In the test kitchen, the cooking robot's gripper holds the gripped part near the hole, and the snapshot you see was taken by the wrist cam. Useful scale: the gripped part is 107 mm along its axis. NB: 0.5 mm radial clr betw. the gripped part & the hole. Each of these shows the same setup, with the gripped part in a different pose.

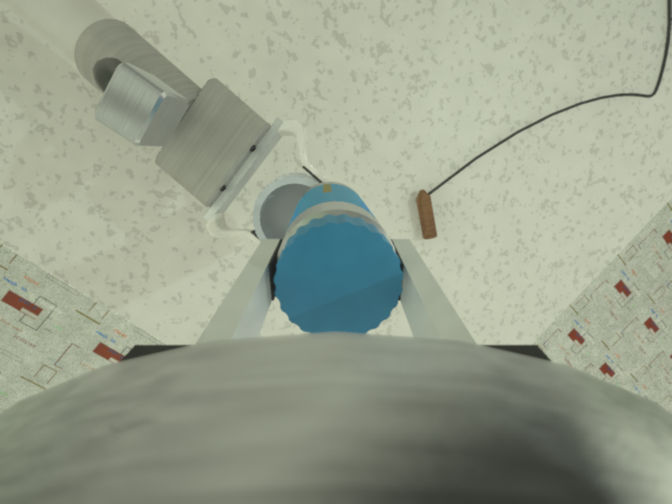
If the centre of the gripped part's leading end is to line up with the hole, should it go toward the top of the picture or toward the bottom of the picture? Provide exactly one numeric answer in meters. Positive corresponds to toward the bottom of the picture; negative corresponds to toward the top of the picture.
0.0022
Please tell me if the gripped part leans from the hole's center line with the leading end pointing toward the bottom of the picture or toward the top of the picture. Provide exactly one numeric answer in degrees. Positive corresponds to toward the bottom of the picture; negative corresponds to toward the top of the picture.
-1
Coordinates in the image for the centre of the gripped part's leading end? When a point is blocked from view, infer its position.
[330, 216]
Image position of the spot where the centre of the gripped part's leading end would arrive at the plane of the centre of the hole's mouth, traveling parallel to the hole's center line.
[330, 215]
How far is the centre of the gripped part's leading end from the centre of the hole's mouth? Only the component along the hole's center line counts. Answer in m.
Can't tell exactly when looking along the axis: about 0.0000 to 0.0150 m. A side view would help.

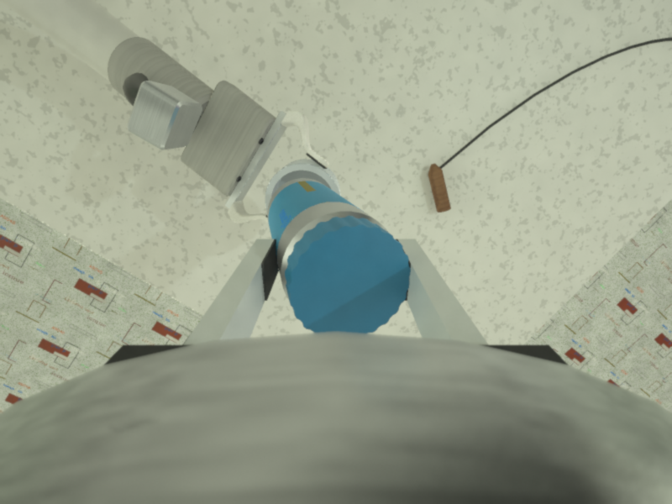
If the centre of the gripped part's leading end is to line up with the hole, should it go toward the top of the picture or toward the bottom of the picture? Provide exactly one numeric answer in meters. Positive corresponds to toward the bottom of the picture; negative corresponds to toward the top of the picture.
-0.0001
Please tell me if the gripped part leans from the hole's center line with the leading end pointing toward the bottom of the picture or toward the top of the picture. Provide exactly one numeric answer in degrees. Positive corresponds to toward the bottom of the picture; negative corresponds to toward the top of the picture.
1
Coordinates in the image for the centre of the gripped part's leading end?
[303, 213]
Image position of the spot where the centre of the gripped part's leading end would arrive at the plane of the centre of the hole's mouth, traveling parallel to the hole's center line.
[307, 202]
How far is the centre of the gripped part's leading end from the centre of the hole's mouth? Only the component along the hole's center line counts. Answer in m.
Can't tell exactly when looking along the axis: about 0.0200 to 0.0450 m. A side view would help.

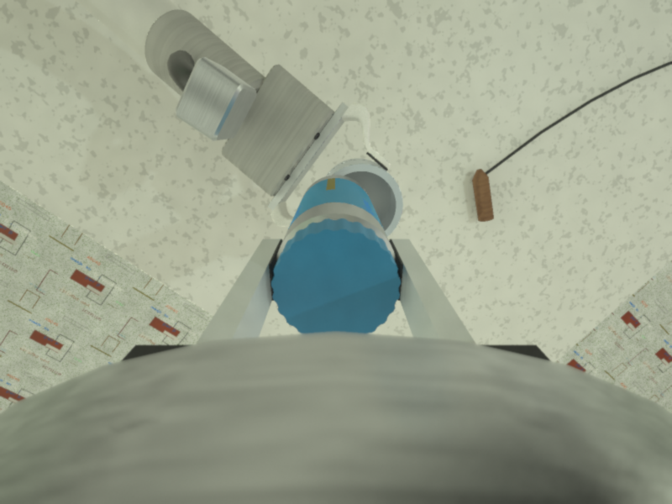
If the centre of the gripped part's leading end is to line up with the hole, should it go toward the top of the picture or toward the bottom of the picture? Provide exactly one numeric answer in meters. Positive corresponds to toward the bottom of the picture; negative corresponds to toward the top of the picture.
-0.0013
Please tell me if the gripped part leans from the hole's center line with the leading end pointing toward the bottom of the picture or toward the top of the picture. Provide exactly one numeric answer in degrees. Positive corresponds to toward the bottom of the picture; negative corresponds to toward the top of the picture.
0
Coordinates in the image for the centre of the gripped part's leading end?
[336, 210]
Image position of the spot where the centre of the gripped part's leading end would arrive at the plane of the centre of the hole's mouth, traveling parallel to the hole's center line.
[336, 209]
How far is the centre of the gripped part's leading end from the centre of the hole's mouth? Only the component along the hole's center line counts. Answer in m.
Can't tell exactly from this far: about 0.0000 to 0.0140 m. A closer look would help.

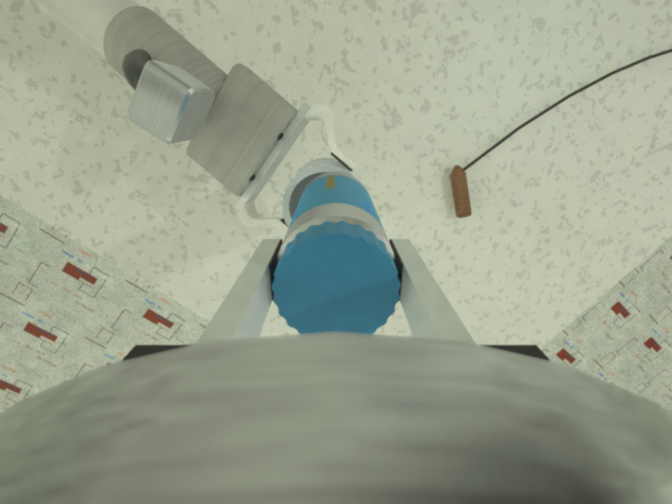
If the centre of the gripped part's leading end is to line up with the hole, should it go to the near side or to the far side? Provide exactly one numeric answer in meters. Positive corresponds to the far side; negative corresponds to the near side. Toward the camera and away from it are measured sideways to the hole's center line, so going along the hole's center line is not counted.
0.0022
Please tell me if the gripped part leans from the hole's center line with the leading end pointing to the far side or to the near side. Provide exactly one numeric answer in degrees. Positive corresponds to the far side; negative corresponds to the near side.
0
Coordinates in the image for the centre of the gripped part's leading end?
[335, 206]
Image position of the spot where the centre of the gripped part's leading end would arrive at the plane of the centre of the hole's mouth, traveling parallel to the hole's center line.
[335, 205]
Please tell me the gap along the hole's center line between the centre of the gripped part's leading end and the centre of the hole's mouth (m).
0.0018 m

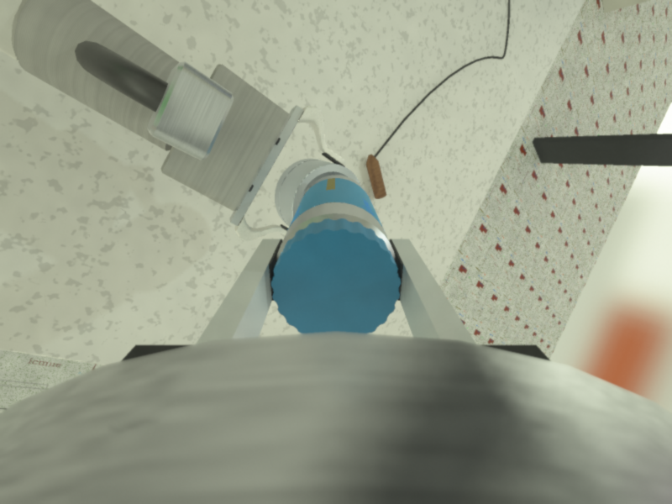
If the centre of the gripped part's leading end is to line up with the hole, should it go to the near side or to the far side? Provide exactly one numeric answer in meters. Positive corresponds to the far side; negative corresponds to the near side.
0.0025
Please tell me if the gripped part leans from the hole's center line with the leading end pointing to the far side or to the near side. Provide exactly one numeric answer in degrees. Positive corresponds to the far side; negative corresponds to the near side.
28
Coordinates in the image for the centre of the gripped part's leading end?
[336, 210]
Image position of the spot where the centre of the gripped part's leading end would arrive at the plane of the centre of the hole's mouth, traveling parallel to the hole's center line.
[327, 205]
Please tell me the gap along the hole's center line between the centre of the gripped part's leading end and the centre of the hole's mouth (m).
0.0122 m
